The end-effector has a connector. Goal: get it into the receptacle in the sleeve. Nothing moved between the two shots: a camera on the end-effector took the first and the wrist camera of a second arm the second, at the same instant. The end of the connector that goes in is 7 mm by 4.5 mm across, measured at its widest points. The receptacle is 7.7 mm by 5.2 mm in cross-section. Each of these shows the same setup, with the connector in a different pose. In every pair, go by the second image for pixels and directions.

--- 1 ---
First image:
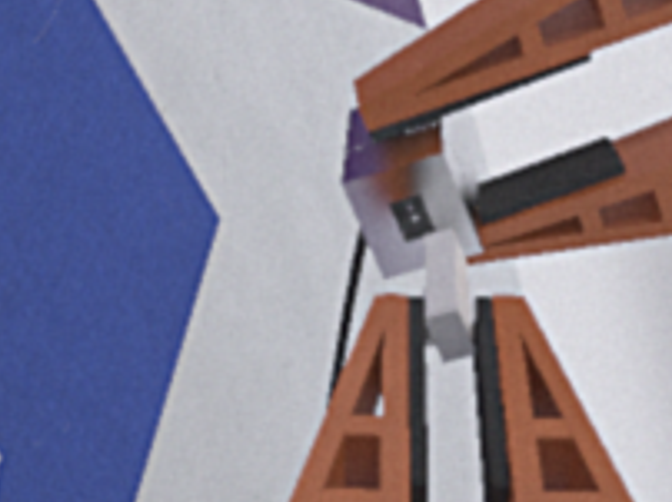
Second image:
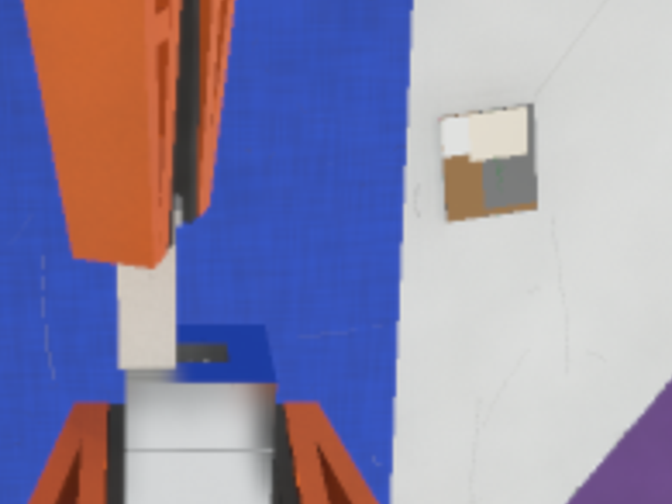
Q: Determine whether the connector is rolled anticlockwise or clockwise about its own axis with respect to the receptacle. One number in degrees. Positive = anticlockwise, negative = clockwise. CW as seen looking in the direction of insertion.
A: 0

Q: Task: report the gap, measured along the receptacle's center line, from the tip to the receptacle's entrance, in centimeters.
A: 0.0 cm

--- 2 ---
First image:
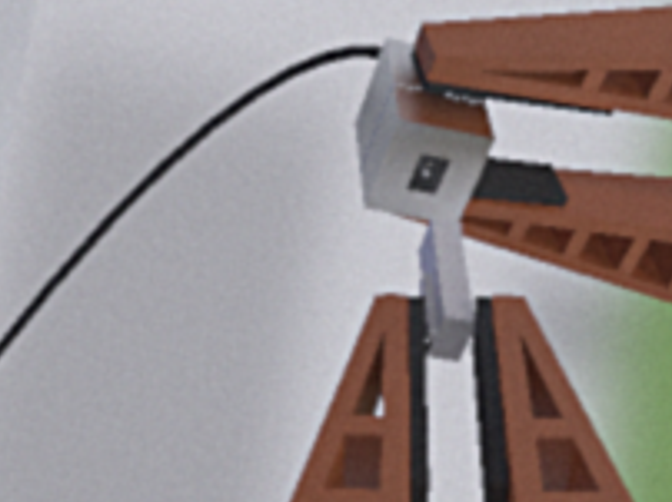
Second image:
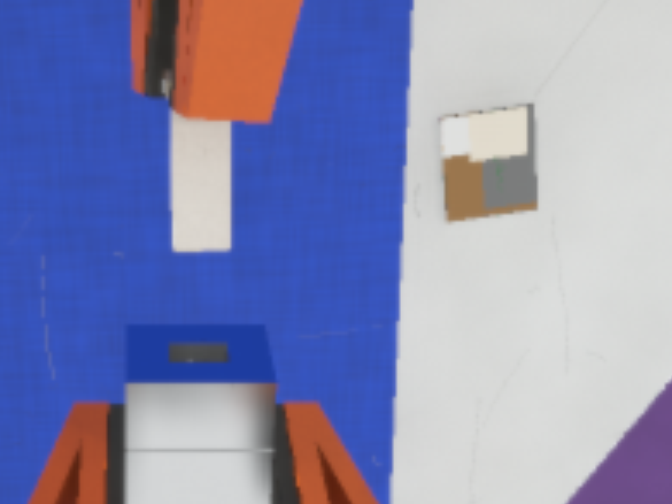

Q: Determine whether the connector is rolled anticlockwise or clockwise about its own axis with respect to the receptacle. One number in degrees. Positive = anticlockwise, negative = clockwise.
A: 1

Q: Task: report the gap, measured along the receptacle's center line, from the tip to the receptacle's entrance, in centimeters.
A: 1.5 cm
